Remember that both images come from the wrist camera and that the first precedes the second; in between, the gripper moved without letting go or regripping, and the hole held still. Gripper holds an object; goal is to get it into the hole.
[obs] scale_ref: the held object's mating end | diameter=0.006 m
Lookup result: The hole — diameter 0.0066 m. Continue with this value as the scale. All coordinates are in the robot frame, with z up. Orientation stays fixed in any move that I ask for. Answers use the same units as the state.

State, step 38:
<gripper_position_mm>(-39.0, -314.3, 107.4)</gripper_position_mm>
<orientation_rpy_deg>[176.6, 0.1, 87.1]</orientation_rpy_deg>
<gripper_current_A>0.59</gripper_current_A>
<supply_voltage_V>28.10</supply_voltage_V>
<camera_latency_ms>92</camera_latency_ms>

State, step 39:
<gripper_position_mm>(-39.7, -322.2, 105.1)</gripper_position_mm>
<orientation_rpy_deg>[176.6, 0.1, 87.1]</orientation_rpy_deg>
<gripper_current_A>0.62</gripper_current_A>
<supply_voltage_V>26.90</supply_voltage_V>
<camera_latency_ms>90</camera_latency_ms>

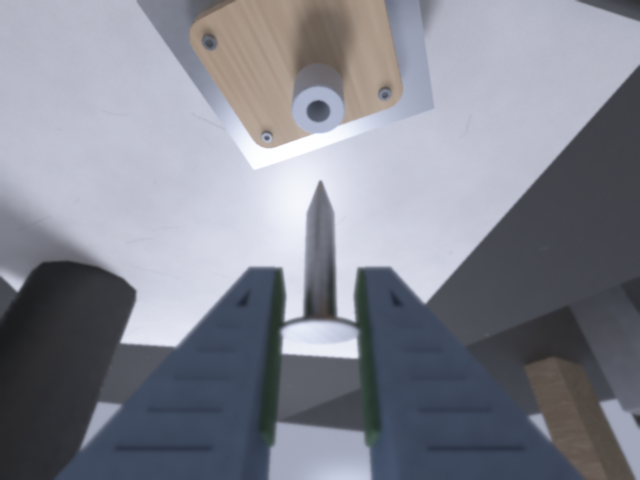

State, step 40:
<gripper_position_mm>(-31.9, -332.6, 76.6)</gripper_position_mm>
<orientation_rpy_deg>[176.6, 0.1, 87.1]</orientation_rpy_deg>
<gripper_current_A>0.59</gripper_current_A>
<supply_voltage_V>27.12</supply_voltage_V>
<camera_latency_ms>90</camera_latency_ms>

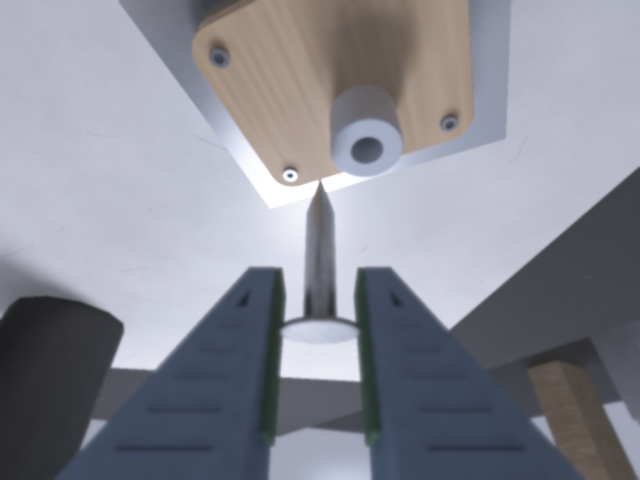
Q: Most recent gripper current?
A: 0.59 A

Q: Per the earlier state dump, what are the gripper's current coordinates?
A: (-31.9, -332.6, 76.6)

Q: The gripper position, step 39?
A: (-39.7, -322.2, 105.1)

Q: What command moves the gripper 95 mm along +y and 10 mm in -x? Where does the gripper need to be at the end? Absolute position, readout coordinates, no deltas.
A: (-41.9, -237.6, 76.6)
